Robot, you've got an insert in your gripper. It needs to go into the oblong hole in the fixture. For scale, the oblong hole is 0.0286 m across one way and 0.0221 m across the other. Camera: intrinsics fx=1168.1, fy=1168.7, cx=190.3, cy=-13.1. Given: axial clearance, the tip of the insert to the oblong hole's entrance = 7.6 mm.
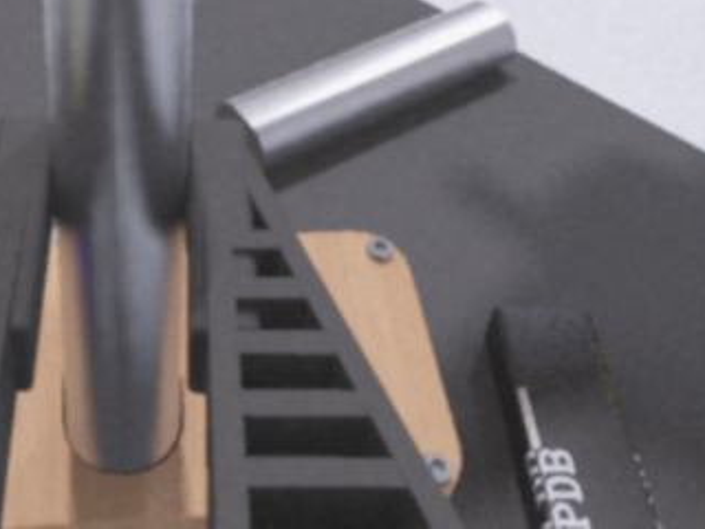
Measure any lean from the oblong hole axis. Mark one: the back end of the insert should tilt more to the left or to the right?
right
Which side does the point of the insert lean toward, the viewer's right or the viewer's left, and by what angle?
The viewer's right, 2°
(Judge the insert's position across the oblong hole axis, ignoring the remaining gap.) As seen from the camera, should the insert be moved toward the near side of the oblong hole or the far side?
far
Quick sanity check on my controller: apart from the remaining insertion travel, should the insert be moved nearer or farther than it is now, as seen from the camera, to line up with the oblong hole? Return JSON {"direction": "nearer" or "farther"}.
{"direction": "farther"}
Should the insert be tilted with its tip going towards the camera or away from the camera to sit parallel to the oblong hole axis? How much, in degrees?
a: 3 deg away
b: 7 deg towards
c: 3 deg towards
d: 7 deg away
d
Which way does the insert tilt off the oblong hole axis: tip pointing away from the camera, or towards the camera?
towards
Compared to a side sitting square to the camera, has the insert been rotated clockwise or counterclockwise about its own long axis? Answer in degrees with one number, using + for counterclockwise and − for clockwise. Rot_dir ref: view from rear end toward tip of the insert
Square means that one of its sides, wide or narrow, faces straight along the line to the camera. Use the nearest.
-3
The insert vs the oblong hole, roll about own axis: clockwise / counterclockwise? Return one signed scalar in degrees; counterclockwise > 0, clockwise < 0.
-5
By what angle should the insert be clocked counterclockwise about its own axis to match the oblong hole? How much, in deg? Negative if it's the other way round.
5
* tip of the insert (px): (123,405)
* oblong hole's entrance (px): (123,399)
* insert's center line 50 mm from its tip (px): (121,193)
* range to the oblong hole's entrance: 22.4 cm
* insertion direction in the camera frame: [-0.06, 0.76, 0.65]
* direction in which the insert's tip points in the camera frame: [-0.03, 0.83, 0.56]
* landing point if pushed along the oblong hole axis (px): (122,428)
